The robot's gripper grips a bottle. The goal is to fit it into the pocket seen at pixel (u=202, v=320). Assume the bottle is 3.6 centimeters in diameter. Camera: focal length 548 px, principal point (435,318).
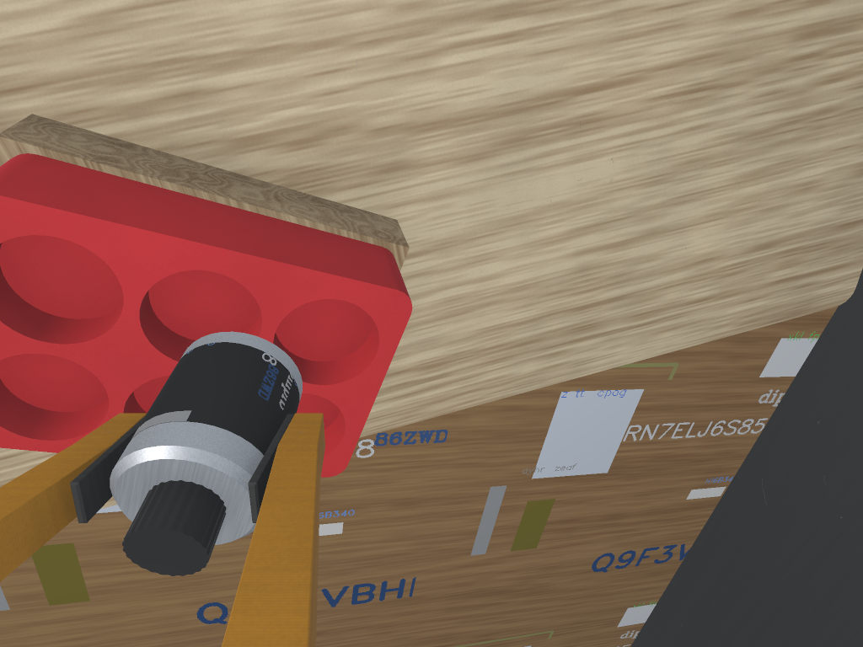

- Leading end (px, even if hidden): (244,375)
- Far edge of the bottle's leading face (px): (238,412)
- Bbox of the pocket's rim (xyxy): [139, 270, 261, 366]
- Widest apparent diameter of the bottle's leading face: 110 px
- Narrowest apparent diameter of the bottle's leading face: 77 px
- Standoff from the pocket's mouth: 36.9 mm
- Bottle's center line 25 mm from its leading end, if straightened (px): (238,434)
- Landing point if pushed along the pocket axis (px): (250,312)
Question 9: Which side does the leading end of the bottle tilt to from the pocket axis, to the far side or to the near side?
Near side
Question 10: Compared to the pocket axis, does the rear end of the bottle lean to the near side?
No
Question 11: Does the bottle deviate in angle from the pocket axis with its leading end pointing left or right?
Right
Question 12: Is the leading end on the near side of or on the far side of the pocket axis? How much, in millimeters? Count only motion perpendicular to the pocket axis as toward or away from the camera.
6.2 mm to the near side
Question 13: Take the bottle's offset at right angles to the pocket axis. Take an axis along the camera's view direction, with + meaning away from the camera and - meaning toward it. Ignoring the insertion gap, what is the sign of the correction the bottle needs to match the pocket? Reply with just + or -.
+
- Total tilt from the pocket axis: 13°
